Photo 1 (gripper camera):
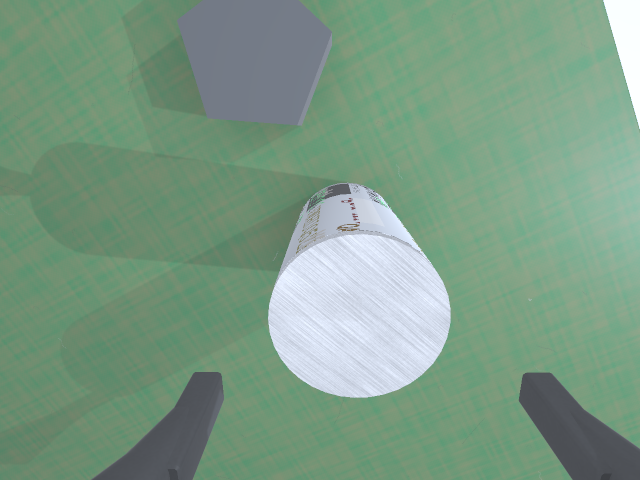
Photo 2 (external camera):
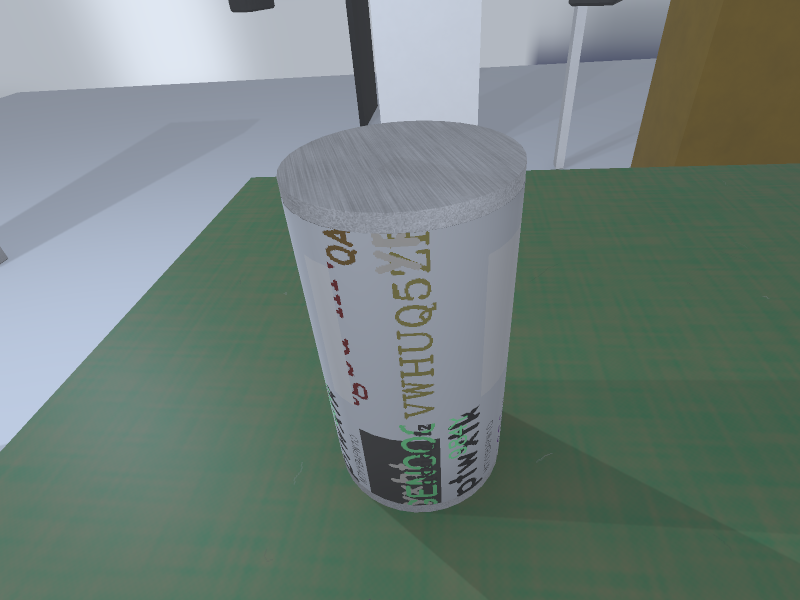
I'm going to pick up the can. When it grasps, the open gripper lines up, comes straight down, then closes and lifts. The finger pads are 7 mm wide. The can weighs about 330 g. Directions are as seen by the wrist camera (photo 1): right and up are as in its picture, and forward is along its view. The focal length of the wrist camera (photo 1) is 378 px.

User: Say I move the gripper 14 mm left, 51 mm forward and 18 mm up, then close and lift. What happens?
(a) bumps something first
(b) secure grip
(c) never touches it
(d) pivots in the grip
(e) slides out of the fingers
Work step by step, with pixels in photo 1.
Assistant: Open fingertips: (220, 294) and (419, 293)
Their height above the table: 102 mm
Way in: a finger hits the can at (433, 306).
Answer: a

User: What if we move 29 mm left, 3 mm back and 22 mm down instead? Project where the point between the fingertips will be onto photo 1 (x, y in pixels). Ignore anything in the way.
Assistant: (263, 474)

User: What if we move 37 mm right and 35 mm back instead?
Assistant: (592, 459)

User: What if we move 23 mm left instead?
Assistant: (287, 385)

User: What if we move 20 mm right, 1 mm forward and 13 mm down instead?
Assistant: (441, 432)

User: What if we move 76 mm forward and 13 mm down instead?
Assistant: (348, 353)

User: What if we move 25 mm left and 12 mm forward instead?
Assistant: (283, 371)
